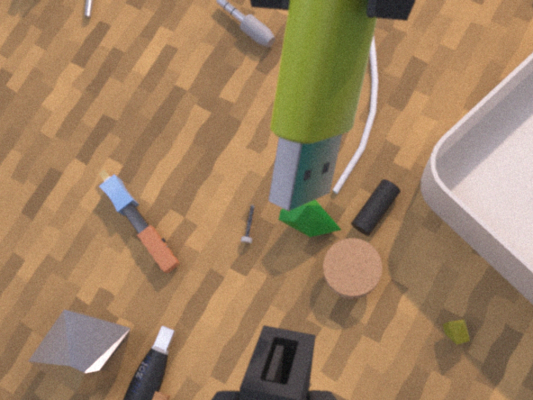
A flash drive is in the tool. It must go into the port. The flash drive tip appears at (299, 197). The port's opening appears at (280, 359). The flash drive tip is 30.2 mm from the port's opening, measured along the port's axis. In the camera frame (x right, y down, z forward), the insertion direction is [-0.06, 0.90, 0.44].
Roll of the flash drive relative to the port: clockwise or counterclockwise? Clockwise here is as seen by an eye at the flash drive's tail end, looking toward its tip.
Clockwise
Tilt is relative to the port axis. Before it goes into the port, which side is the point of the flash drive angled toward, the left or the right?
It's angled toward the left.
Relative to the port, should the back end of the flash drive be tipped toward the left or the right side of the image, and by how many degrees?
Toward the left side, 5 degrees
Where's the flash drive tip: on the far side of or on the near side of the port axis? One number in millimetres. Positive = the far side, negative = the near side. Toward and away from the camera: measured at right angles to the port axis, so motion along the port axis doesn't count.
+5.6
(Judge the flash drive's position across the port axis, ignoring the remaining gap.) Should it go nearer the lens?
Yes
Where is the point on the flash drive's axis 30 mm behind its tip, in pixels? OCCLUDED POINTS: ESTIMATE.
(335, 12)
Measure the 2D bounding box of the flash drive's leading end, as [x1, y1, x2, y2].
[267, 184, 330, 212]
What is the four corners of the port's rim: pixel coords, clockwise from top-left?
(274, 336), (299, 341), (287, 385), (259, 379)
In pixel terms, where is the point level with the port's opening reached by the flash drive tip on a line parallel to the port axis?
(286, 340)
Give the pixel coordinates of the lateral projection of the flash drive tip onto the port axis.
(293, 211)
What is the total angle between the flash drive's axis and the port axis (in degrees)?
5°
